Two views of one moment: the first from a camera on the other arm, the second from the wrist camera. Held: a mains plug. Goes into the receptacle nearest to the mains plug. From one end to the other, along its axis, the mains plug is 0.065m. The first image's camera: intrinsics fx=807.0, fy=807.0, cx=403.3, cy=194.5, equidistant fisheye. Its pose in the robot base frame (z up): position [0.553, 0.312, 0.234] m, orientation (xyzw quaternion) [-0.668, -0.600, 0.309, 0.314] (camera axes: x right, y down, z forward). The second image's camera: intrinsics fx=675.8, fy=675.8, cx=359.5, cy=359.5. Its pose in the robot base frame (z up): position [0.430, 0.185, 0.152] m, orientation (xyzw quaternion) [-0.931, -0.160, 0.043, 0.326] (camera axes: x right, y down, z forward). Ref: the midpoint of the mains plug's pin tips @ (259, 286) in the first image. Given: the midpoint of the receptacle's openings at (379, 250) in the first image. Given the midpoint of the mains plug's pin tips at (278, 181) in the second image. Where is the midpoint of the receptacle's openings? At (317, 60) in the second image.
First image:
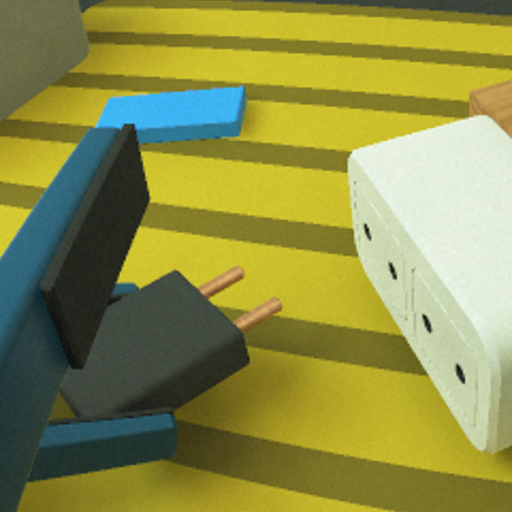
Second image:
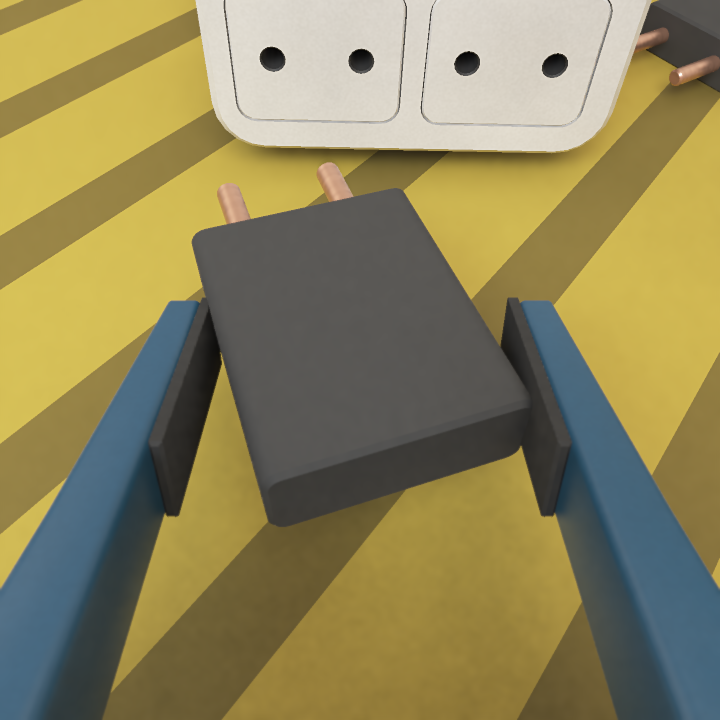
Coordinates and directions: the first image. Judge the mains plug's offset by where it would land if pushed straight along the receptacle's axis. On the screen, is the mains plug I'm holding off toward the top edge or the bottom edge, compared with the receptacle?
top

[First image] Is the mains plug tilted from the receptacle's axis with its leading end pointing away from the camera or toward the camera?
away

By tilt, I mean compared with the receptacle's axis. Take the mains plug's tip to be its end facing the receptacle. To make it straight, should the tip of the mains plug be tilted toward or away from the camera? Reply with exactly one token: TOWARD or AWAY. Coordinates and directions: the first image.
TOWARD

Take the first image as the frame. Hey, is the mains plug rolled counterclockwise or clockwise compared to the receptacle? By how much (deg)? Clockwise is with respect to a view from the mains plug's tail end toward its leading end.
1° counterclockwise

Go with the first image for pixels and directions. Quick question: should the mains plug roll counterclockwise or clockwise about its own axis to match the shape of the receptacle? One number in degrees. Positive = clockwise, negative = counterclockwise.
1

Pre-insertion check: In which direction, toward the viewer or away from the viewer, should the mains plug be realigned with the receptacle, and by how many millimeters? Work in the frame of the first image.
Toward the viewer, 7.6 mm

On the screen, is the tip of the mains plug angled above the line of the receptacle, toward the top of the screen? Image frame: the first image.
Yes

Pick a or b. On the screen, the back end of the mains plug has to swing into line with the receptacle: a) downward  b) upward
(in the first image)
b
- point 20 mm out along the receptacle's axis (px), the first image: (315, 271)
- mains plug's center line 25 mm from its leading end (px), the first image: (187, 328)
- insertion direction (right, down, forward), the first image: [0.91, -0.28, 0.30]
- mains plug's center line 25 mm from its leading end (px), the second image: (316, 268)
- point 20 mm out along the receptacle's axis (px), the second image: (313, 112)
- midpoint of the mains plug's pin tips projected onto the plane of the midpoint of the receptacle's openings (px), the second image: (290, 80)
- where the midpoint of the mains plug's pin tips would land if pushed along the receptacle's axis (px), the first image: (372, 250)
